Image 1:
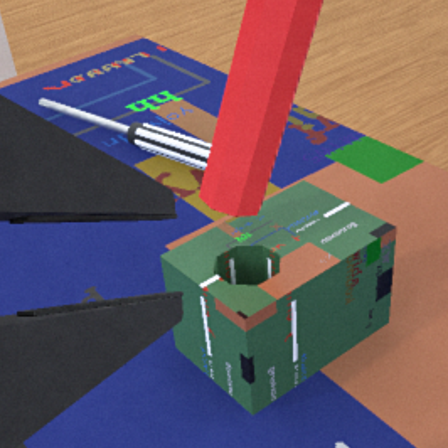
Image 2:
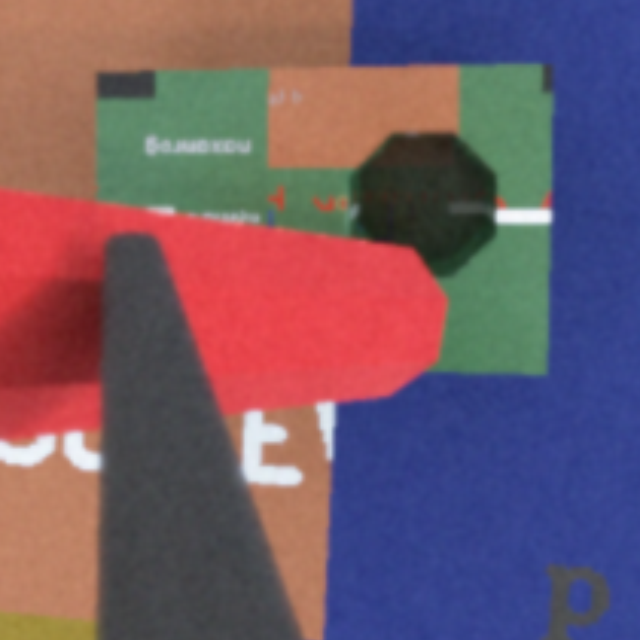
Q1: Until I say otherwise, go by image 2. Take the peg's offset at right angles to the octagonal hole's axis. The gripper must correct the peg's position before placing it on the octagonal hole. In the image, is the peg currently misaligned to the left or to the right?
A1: To the left

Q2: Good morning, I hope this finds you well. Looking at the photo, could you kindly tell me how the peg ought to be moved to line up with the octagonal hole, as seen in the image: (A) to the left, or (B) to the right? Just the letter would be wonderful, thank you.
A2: B

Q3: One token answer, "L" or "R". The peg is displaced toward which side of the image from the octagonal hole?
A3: L

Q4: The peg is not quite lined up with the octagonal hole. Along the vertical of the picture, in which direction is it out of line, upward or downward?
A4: Downward

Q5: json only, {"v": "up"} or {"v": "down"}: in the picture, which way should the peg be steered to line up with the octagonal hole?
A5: {"v": "up"}

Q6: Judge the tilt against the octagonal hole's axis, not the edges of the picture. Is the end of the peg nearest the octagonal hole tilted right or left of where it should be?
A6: right

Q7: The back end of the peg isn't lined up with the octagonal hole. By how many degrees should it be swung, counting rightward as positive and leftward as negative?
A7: +19°

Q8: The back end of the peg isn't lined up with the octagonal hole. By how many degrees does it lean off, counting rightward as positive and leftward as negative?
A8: -19°

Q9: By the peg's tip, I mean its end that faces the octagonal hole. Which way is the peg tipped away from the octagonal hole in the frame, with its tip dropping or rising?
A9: dropping

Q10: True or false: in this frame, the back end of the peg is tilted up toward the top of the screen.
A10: True

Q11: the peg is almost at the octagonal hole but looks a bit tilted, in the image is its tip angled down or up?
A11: its tip is angled down.
